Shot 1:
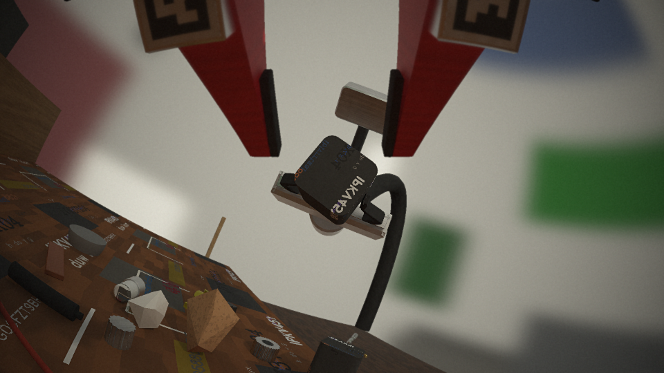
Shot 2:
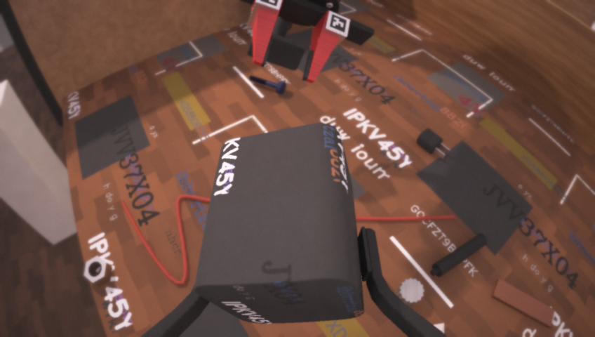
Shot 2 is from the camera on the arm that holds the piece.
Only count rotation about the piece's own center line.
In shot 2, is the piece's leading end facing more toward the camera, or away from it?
Away
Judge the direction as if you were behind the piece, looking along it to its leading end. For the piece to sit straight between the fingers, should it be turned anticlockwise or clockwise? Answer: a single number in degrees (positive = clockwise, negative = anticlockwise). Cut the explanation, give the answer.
16
